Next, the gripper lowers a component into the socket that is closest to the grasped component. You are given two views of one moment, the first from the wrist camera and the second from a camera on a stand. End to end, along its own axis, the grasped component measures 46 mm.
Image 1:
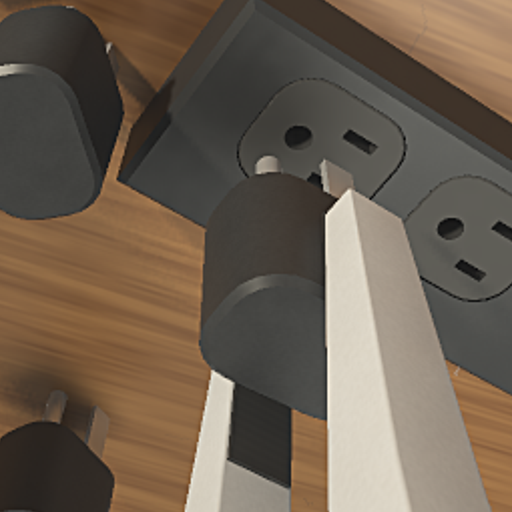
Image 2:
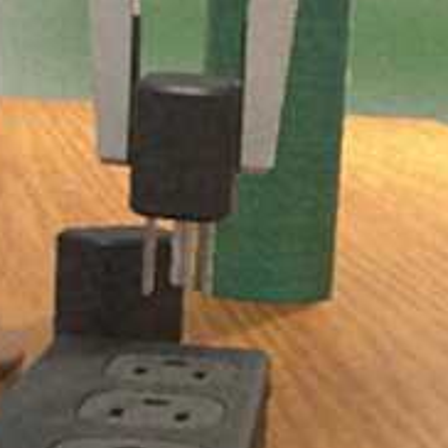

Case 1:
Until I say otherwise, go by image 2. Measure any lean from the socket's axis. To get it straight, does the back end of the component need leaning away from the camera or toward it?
Away from the camera
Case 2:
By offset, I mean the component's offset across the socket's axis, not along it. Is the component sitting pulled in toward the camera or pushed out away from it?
Pushed out away from the camera, 7 mm.
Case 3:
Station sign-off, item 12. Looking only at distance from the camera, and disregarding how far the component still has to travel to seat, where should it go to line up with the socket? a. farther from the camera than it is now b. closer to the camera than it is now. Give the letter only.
b
